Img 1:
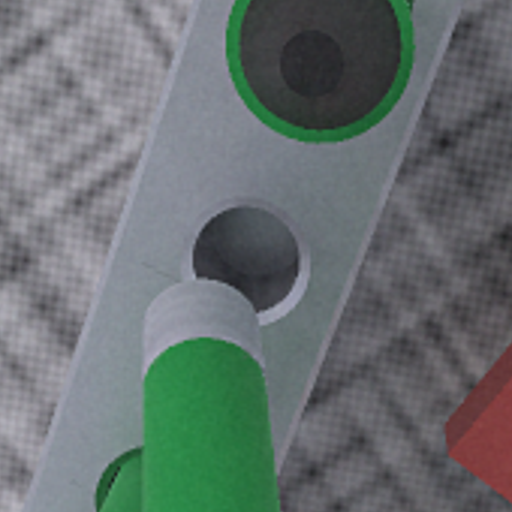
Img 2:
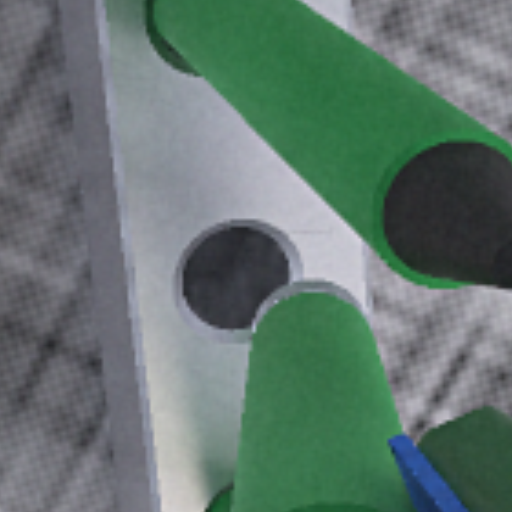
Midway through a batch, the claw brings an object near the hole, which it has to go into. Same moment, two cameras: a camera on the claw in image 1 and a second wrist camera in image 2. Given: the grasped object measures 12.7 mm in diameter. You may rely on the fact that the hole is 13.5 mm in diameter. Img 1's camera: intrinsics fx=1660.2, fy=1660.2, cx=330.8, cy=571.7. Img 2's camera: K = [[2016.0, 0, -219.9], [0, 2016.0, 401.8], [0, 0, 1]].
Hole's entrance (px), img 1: (245,263)
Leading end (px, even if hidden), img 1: (200,327)
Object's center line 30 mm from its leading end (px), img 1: (210,483)
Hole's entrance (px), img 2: (238,282)
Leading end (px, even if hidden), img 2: (310,335)
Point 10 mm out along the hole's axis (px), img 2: (256,307)
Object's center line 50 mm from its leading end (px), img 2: (317,412)
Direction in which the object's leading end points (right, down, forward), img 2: [0.24, -0.17, 0.96]
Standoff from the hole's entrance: 28 mm
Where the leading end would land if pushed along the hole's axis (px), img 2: (253,261)
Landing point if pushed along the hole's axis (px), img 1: (223,275)

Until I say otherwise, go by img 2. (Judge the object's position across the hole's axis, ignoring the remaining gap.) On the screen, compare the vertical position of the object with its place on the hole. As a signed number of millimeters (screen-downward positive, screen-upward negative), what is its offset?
-3 mm

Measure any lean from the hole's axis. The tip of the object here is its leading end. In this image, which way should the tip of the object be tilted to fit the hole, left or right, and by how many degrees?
Left, 14.1 degrees

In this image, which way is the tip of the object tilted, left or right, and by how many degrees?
Right, 14.1 degrees

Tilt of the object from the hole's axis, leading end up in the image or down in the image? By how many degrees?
Down, 10.5 deg

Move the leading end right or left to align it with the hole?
Left

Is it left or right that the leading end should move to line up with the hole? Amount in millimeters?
Left, 2 mm

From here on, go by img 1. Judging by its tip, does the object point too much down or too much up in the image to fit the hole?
up

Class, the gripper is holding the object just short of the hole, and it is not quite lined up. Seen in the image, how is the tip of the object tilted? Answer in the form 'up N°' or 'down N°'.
up 16.3°
